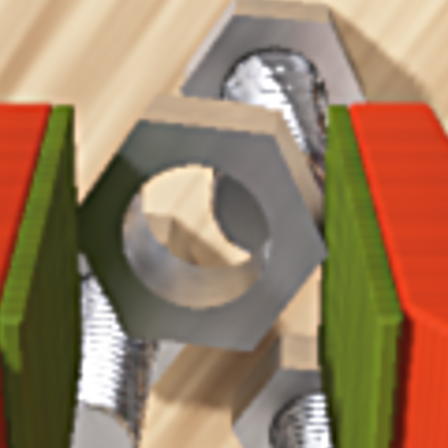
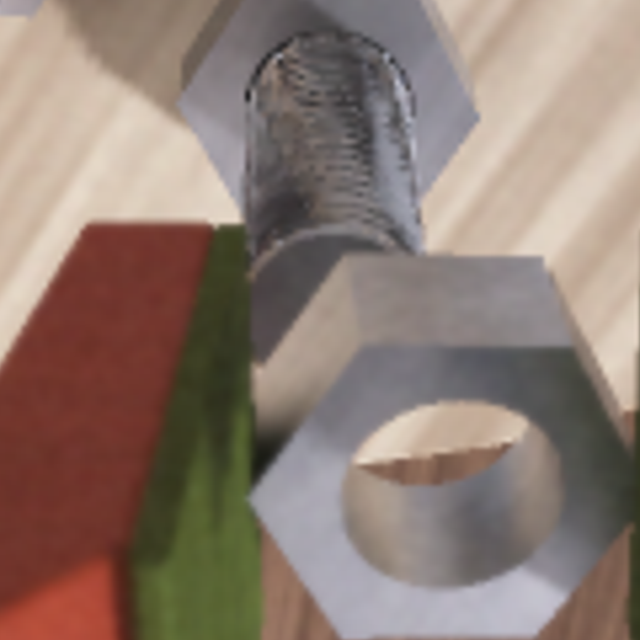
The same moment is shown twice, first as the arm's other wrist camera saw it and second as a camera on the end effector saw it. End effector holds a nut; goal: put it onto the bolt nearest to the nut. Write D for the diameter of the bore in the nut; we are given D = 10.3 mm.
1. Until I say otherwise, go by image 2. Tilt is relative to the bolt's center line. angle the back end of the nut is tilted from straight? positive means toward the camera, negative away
-4°
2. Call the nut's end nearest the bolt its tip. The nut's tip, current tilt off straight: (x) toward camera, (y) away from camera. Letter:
x
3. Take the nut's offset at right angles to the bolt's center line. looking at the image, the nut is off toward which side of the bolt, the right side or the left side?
the right side
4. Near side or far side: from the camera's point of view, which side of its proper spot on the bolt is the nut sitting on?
Far side
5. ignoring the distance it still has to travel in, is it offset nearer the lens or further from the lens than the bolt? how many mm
further from the lens, 2.1 mm
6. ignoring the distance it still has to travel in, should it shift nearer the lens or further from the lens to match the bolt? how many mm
nearer the lens, 2.1 mm
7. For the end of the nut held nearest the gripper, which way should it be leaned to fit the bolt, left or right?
left
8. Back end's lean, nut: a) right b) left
a
